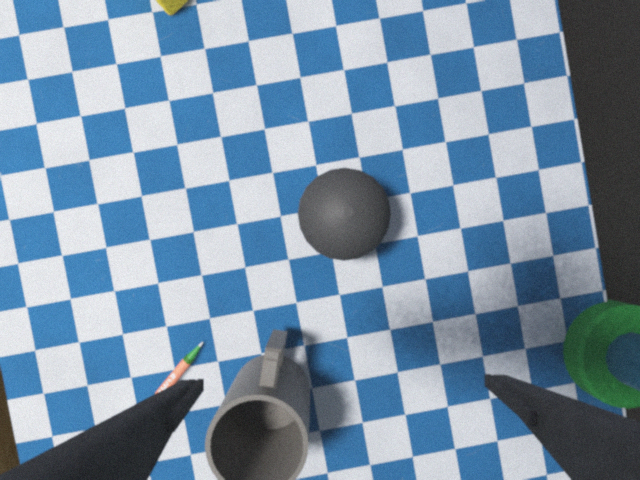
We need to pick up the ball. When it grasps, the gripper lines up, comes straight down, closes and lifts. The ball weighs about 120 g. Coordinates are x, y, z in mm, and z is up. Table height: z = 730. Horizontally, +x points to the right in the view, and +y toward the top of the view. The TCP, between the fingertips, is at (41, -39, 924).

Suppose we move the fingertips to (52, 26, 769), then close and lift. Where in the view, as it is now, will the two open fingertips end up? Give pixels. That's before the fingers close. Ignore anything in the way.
(281, 216) and (404, 215)

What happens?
It's held firmly, and lifts cleanly.

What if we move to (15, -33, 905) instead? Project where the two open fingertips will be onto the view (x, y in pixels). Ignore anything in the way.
(153, 349) and (396, 346)

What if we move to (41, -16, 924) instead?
(203, 318) and (485, 314)

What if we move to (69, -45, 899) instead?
(290, 372) and (521, 369)

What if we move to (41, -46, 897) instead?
(224, 371) and (453, 368)
